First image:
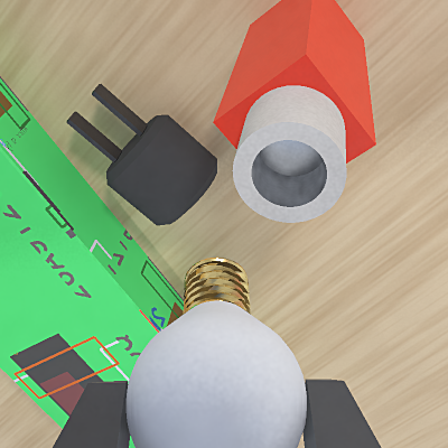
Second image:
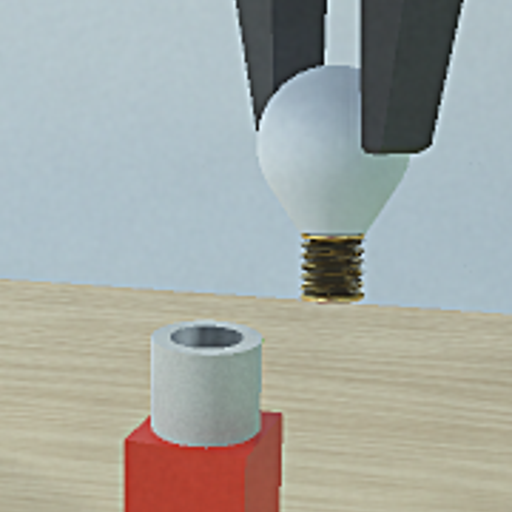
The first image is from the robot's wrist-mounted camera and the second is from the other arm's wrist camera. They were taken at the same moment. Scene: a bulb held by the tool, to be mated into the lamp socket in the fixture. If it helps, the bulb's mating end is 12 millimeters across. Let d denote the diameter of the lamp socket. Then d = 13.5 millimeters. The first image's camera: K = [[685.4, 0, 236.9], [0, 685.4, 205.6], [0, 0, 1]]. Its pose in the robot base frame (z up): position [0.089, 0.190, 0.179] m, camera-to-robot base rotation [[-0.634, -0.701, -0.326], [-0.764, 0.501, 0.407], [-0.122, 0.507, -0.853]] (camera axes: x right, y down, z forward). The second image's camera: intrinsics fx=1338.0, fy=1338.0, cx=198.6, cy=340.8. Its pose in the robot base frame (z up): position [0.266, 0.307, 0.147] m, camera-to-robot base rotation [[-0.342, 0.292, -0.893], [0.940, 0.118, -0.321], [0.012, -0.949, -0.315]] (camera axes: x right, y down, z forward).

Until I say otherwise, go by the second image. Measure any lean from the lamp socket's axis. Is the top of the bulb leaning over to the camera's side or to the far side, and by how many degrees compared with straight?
To the far side, 9 degrees.

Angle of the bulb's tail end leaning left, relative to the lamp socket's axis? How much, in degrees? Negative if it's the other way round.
+1

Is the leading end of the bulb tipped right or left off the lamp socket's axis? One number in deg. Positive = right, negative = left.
+1

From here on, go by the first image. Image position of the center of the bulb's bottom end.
(216, 280)

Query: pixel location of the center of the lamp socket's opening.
(289, 174)

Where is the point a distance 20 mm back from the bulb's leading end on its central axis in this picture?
(216, 362)

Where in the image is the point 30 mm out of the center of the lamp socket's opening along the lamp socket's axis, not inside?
(276, 274)

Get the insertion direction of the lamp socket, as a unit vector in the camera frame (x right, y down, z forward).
[0.12, -0.51, 0.85]

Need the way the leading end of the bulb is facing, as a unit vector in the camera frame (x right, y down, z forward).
[-0.03, -0.57, 0.82]

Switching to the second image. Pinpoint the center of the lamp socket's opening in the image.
(206, 337)

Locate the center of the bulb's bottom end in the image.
(331, 299)

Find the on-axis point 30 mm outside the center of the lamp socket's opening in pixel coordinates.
(209, 174)

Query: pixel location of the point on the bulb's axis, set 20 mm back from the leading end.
(333, 187)

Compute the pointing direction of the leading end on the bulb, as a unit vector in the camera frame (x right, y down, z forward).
[0.00, 0.99, 0.16]

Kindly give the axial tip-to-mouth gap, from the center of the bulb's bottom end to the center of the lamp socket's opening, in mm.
7.8

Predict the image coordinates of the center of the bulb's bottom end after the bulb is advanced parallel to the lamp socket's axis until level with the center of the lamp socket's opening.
(330, 340)

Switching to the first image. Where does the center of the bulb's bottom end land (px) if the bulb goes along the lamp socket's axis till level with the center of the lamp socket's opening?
(222, 256)
